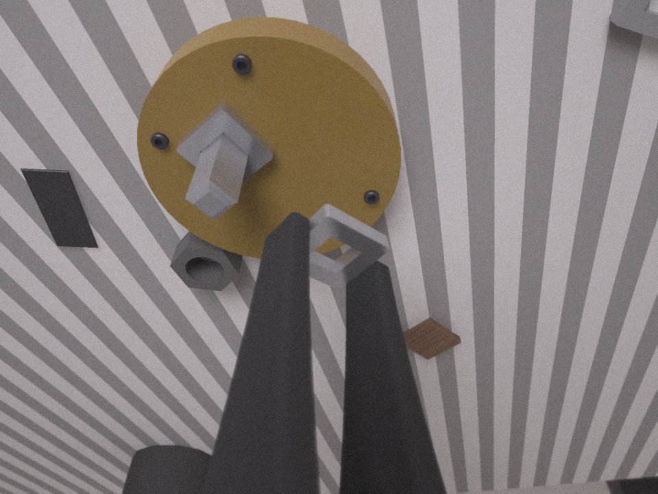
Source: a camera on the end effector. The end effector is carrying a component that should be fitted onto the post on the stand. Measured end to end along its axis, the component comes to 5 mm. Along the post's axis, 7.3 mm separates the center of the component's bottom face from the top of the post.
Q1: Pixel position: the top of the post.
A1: (210, 205)

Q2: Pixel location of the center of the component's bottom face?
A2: (332, 242)

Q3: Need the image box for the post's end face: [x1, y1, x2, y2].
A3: [193, 191, 226, 217]

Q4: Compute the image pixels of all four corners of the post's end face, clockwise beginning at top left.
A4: (193, 203), (208, 191), (226, 206), (211, 217)

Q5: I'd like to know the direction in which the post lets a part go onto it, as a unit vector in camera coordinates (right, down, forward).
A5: [0.00, -0.70, 0.72]

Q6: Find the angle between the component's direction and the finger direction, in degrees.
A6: 6 degrees

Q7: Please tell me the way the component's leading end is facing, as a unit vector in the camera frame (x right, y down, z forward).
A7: [-0.07, -0.74, 0.66]

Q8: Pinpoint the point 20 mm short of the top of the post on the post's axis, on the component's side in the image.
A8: (196, 254)

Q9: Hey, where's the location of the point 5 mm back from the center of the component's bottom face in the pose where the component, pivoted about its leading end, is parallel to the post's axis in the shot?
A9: (332, 255)

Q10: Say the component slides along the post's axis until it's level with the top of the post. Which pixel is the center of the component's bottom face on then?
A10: (332, 226)

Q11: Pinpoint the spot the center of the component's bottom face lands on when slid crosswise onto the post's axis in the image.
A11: (205, 221)

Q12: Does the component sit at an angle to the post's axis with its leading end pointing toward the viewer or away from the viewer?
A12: toward

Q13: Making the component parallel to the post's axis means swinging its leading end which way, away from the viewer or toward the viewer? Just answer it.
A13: away

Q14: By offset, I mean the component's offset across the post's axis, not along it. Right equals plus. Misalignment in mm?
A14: 36.0 mm

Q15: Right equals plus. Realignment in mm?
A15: -36.0 mm

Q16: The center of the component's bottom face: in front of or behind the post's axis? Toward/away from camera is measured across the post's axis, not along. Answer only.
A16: behind

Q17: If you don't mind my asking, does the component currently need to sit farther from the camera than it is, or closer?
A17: closer

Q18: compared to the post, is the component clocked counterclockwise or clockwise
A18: counterclockwise

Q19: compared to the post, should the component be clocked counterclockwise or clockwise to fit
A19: clockwise

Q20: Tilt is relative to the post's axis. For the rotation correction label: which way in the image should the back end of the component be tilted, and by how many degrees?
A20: Left, 4°

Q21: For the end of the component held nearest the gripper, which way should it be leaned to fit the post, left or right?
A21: left
